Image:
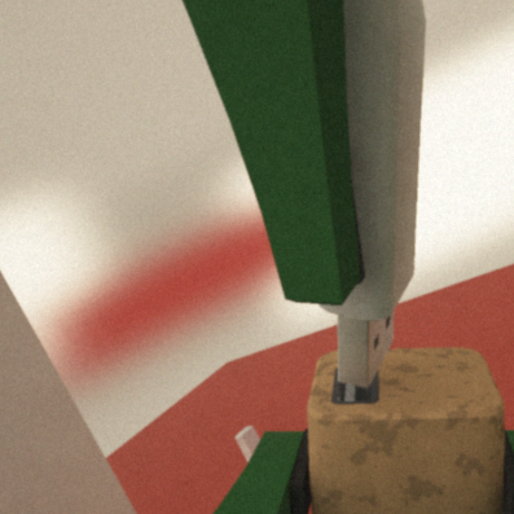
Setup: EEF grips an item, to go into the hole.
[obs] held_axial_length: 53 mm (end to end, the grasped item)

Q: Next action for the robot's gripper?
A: Tilt the item's back end 16° away from the viewer, pivoting on its tip. Roll it 19° anticlockwise, as seen from its back end. Move the item 2 mm to the left and 1 mm toward the viewer. Then slide it straight in.
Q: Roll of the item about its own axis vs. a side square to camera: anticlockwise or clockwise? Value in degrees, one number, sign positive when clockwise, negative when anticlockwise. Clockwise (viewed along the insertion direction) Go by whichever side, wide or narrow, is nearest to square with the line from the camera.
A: 18
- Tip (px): [366, 361]
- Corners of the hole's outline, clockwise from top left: [341, 368], [372, 368], [372, 400], [337, 401]
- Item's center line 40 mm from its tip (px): [370, 88]
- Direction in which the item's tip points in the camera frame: [-0.02, 0.90, 0.44]
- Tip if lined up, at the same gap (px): [355, 362]
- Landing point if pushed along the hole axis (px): [367, 382]
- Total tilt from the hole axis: 16°
